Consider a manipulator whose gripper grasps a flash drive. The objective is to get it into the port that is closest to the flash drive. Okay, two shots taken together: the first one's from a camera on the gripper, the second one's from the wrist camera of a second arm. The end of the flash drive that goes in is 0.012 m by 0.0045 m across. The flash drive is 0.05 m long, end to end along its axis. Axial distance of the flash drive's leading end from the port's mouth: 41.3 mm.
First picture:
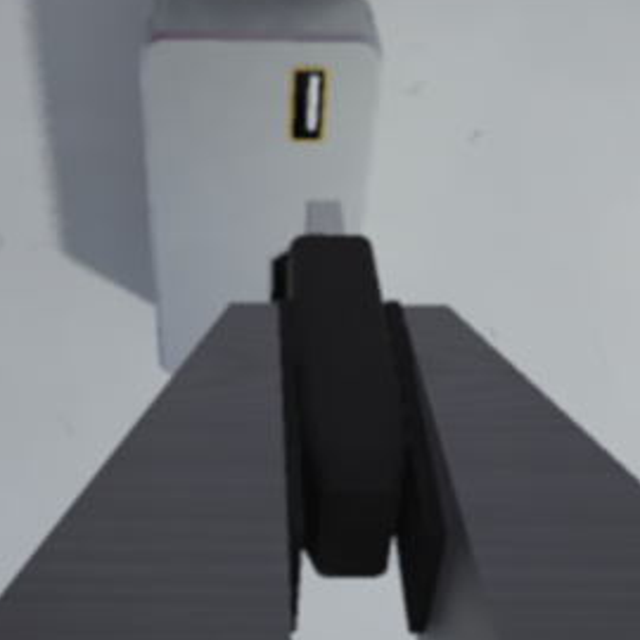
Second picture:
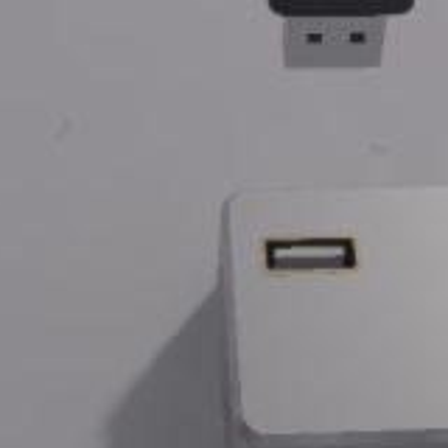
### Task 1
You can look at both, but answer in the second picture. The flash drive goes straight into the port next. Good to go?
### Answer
Yes. It's lined up and straight, so slide it straight in.
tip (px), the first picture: (320, 238)
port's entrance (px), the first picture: (307, 105)
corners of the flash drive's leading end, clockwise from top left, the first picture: (306, 199), (340, 199), (334, 274), (302, 274)
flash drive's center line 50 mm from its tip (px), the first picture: (355, 536)
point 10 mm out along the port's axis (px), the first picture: (310, 132)
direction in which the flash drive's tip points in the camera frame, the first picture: [-0.01, -0.61, 0.79]
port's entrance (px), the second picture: (310, 254)
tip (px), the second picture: (330, 56)
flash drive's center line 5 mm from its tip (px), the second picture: (333, 28)
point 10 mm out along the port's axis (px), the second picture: (315, 210)
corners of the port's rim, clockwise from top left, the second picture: (264, 239), (353, 237), (357, 268), (266, 270)
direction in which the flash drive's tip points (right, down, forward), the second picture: [-0.04, 0.78, 0.63]
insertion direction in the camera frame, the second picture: [-0.04, 0.77, 0.64]
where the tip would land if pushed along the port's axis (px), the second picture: (309, 254)
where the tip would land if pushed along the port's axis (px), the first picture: (307, 104)
